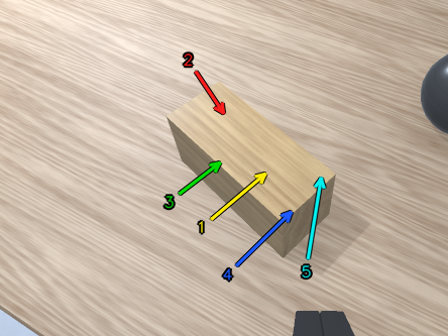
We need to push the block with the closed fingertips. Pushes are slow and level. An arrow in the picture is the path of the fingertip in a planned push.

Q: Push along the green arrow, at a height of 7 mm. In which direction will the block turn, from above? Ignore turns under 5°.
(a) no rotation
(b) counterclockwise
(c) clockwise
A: c
